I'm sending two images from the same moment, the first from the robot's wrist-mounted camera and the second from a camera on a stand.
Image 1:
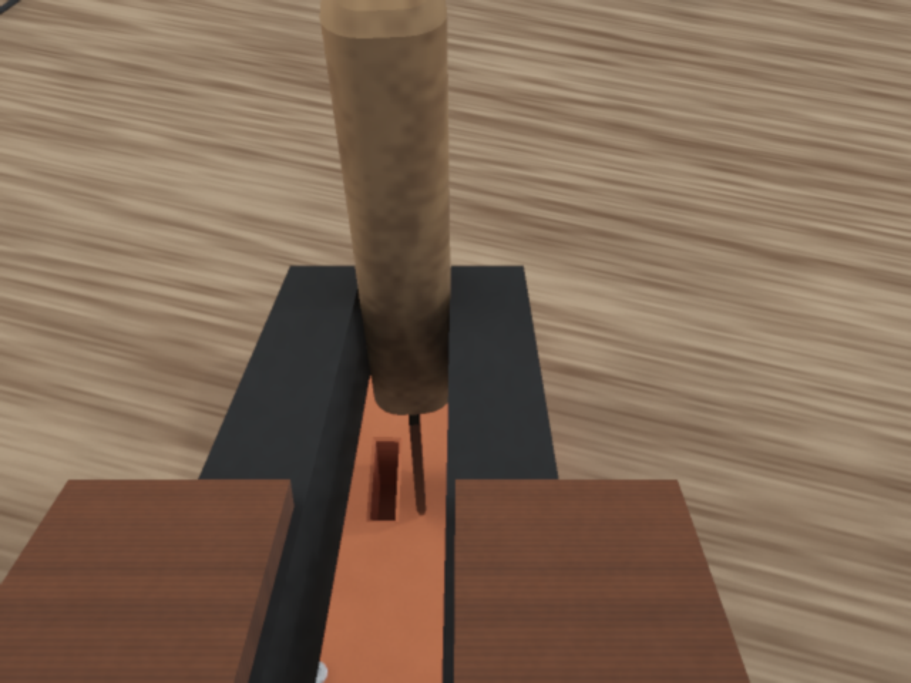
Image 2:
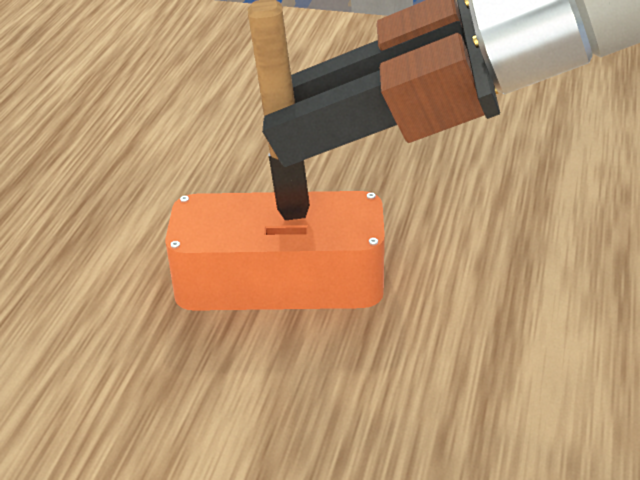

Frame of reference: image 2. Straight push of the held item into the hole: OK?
Not yet. Swing the held item's top 4° right, pivoting on its lower end. Roll it 5° clockwise, as seen from its top. Shift the held item 5 mm left and 8 mm closer to the camera. Then slide it straight in.
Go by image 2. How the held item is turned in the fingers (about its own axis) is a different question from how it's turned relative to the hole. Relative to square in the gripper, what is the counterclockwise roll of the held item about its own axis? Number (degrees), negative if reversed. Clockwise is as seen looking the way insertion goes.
5
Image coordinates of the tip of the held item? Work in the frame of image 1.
(420, 494)
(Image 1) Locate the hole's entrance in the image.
(385, 478)
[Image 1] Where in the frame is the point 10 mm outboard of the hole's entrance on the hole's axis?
(383, 457)
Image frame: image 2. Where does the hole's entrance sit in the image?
(286, 230)
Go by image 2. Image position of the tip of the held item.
(295, 218)
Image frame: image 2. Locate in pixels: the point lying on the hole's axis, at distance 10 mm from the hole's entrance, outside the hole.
(285, 213)
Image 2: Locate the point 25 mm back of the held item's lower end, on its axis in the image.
(289, 177)
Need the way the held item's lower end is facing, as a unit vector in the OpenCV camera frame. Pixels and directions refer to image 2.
[0.10, 0.76, 0.65]
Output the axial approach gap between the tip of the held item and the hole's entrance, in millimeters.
1
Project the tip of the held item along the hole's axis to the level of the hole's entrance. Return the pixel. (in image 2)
(295, 219)
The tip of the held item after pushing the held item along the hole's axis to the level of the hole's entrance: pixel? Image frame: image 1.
(420, 495)
